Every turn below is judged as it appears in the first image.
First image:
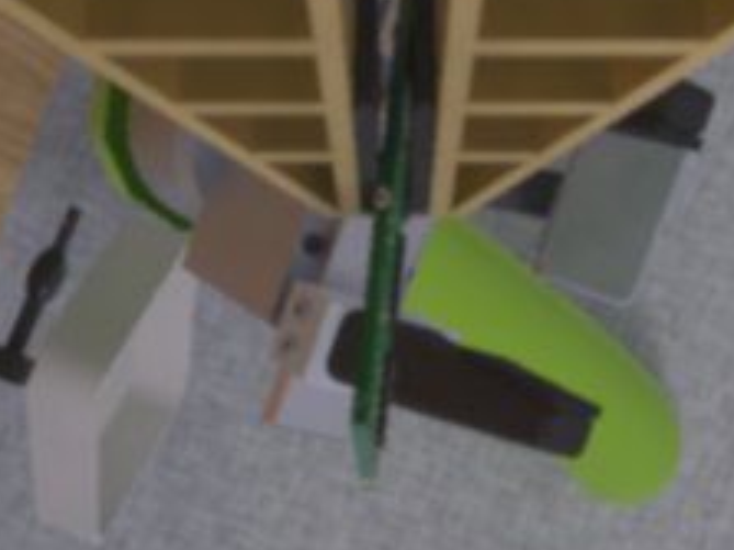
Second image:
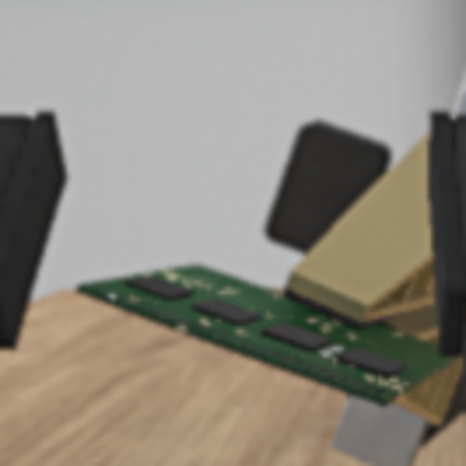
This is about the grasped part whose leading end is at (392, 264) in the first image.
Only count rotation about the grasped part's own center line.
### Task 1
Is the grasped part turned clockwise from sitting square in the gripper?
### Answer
yes

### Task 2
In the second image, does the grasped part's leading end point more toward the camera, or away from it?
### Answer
toward

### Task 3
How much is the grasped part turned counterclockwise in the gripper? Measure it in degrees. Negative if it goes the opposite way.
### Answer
-6
